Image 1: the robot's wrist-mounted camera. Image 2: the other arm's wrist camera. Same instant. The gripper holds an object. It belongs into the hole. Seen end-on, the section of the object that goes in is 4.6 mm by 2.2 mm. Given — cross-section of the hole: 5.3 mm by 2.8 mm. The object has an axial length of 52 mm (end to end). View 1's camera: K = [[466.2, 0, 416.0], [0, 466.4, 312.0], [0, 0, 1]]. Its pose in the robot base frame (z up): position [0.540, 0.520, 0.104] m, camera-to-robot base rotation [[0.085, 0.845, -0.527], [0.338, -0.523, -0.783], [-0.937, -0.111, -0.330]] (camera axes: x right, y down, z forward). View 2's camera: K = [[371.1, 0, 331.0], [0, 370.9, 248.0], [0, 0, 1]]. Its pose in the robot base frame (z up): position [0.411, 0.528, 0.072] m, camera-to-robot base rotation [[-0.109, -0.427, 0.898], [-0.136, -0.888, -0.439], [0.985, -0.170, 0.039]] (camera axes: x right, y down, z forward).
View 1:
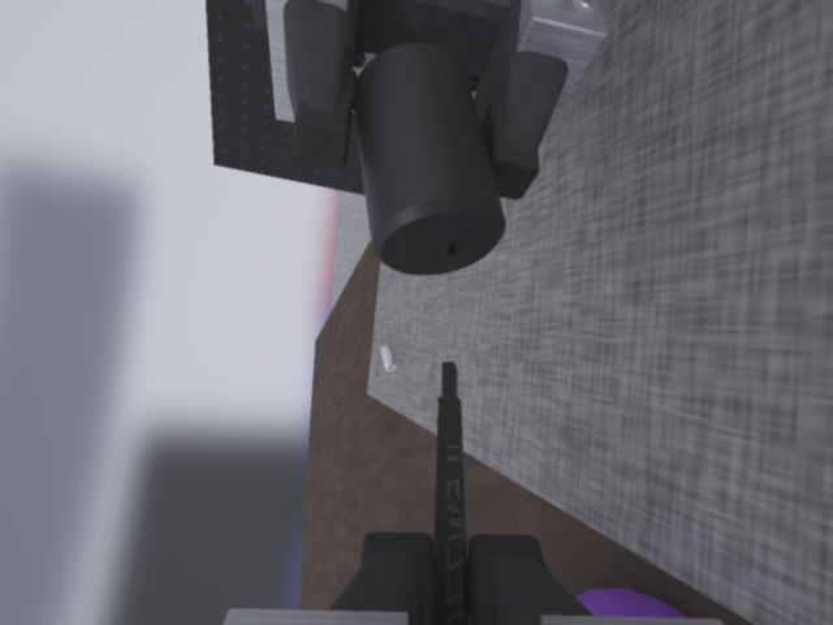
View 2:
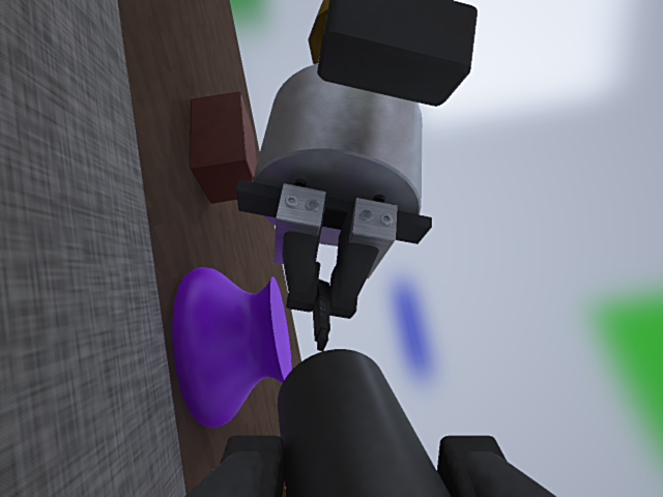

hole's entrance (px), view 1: (453, 250)
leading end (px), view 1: (449, 364)
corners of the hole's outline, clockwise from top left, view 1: (450, 243), (464, 243), (456, 256), (444, 256)
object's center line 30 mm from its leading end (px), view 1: (451, 547)
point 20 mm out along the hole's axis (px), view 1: (472, 341)
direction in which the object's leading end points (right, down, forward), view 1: [0.02, -0.93, 0.36]
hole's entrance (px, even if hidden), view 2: (319, 399)
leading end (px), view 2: (322, 345)
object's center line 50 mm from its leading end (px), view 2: (320, 290)
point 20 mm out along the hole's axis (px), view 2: (307, 355)
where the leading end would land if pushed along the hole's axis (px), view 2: (340, 395)
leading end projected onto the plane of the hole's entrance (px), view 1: (428, 250)

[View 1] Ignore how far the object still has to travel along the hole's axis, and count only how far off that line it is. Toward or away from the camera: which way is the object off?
Toward the camera

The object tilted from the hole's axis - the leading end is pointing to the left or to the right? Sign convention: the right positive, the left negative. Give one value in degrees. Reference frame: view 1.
10

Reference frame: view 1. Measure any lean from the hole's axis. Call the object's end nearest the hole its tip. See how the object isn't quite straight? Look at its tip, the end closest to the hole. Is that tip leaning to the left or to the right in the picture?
Right

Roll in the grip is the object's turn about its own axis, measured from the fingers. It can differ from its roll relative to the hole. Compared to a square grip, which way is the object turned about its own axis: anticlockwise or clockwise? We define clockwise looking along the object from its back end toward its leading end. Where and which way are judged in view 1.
anticlockwise

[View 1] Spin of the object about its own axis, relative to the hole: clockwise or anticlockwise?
anticlockwise
